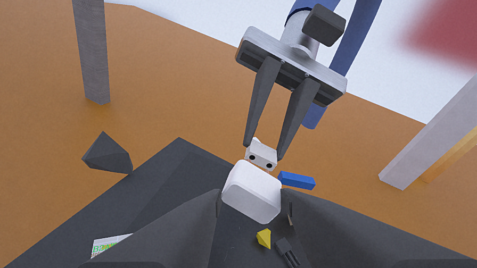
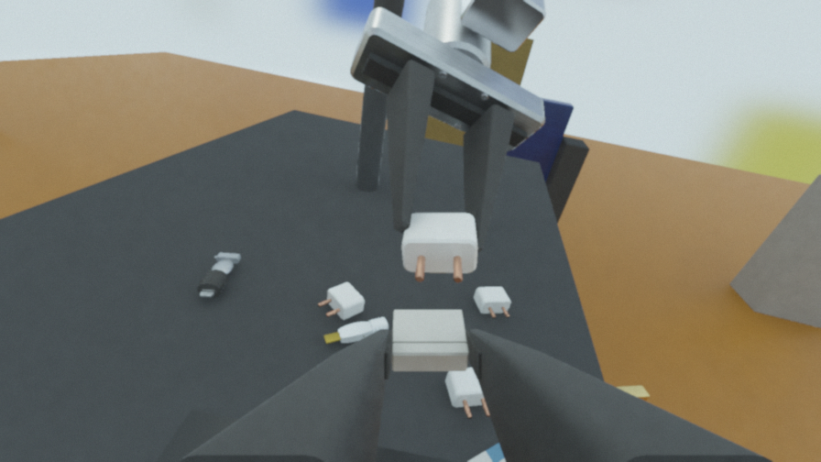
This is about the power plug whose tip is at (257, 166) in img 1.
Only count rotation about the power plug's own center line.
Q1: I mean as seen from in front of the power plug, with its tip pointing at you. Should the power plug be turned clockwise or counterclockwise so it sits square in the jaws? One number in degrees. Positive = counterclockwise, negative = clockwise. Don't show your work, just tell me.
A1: -30
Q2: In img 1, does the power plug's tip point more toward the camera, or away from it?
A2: away
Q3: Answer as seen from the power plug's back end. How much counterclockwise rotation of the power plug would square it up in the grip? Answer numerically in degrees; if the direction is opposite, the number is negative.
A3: 30
